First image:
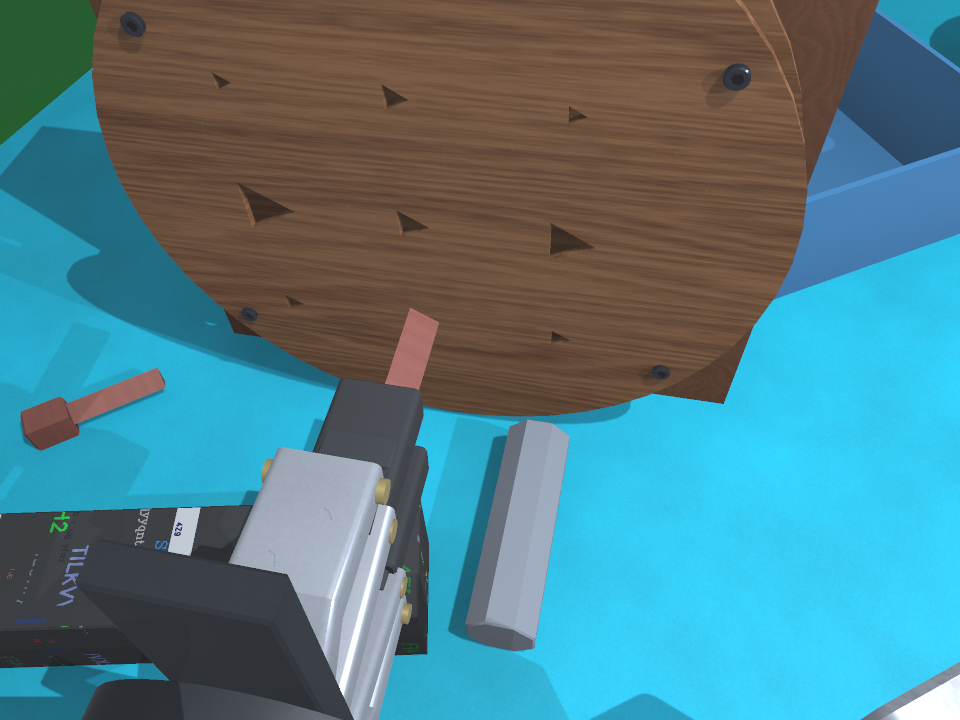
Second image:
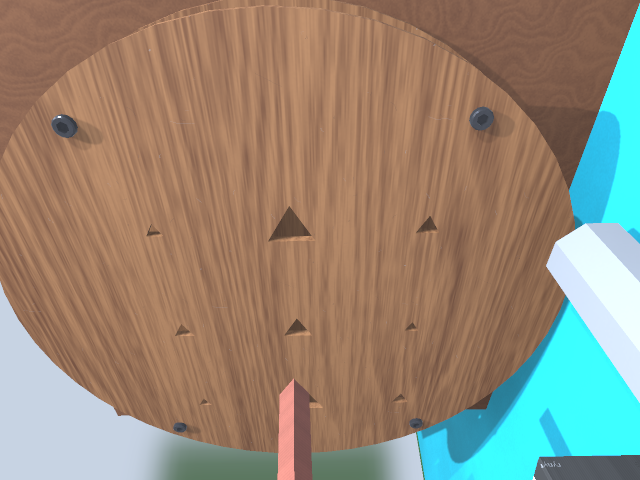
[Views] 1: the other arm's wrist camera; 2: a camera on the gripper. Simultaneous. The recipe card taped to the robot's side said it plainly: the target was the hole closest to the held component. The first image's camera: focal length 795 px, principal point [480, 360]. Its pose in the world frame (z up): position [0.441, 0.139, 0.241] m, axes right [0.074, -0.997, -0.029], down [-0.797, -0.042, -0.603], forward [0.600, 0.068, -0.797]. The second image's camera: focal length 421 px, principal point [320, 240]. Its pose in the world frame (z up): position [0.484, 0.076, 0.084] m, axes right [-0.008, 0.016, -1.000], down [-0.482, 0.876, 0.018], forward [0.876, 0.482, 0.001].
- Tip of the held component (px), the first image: [420, 318]
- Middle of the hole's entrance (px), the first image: [408, 225]
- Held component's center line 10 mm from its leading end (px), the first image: [410, 351]
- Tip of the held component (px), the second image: [294, 388]
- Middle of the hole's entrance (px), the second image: [297, 330]
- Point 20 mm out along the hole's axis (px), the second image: [295, 378]
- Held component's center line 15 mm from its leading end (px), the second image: [294, 441]
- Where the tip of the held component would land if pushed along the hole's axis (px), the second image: [297, 307]
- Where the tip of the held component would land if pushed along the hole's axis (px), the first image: [448, 232]
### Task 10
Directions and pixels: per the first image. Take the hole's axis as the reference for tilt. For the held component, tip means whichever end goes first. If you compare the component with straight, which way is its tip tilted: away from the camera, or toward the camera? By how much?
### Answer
Toward the camera, 2.6 degrees
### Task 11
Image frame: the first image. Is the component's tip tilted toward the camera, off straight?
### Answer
Yes.
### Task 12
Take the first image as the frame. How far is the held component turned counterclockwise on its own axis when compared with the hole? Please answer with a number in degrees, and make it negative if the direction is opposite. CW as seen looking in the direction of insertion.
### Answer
-1.4
